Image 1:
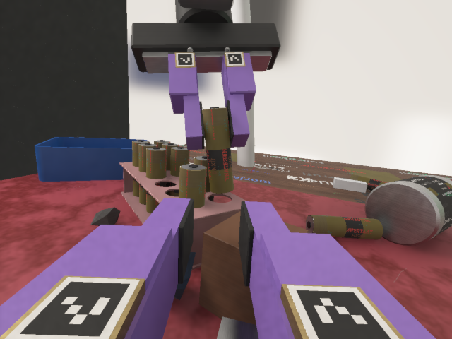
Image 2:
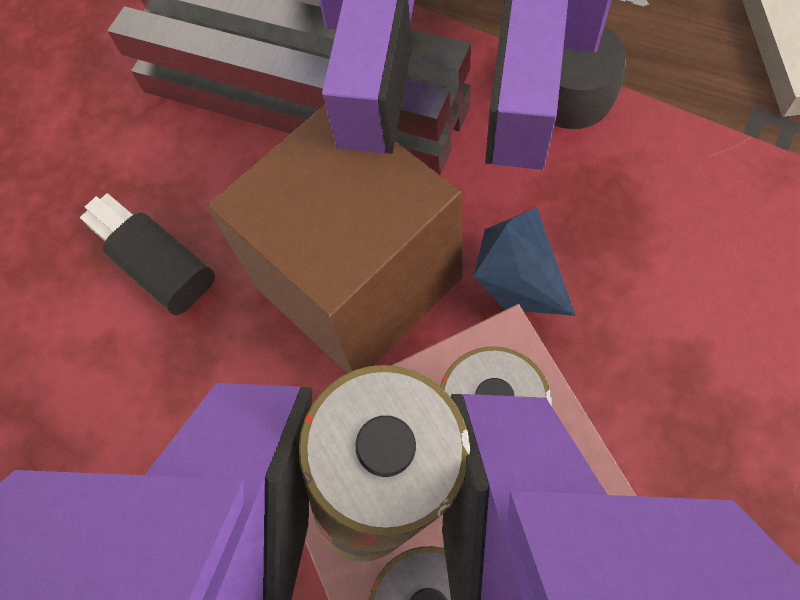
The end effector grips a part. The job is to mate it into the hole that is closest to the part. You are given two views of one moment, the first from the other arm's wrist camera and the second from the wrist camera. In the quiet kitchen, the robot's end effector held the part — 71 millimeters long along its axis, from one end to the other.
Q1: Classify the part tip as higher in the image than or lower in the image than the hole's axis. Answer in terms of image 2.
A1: Lower
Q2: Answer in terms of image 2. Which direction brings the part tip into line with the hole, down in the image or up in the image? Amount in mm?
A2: 4 mm up
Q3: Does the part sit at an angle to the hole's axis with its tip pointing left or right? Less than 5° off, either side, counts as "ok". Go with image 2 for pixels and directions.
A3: Left
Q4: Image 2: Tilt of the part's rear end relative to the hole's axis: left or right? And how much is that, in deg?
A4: 9.4° right
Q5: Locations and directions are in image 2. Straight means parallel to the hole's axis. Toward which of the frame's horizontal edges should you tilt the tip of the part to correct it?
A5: Toward the bottom edge
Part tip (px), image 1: [222, 189]
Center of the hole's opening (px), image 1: [219, 198]
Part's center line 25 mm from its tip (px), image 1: [219, 162]
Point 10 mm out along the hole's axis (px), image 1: [220, 187]
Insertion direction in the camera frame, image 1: [-0.08, 0.96, 0.25]
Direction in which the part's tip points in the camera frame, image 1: [0.09, 0.97, 0.23]
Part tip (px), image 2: [363, 508]
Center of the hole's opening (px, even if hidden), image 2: [379, 493]
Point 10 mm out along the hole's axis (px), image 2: [374, 484]
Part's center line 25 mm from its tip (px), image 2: [369, 493]
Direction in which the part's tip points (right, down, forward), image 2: [-0.08, 0.37, 0.93]
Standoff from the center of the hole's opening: 6 mm
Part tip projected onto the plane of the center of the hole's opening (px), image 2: [367, 512]
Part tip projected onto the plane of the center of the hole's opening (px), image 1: [221, 196]
